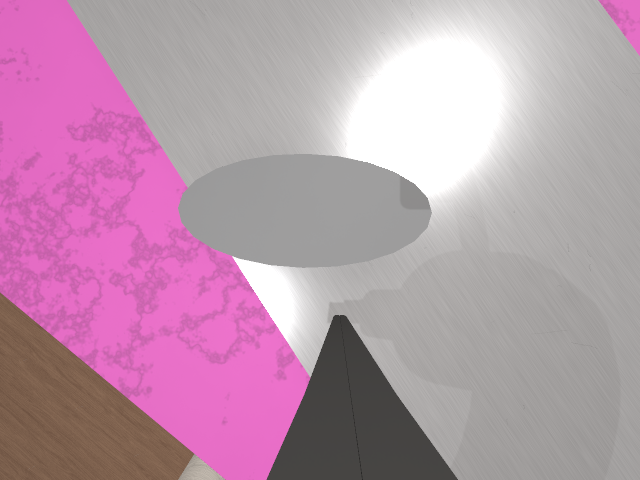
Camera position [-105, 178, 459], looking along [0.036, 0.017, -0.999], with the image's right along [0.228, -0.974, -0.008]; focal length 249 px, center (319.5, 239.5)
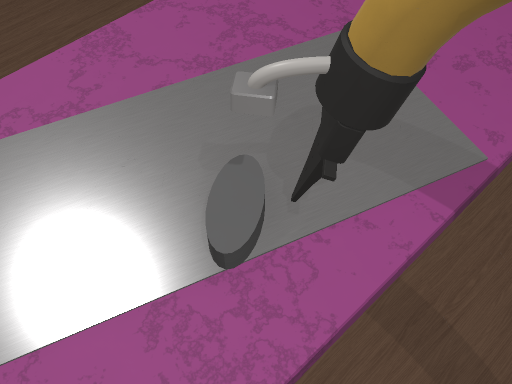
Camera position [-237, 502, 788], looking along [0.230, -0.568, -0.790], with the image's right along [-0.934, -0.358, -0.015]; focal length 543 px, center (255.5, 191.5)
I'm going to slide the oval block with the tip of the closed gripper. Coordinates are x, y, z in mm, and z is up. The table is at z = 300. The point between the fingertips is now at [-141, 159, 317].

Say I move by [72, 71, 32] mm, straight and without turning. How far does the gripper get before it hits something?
About 34 mm

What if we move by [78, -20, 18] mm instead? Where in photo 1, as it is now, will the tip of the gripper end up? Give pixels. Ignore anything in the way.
[416, 184]
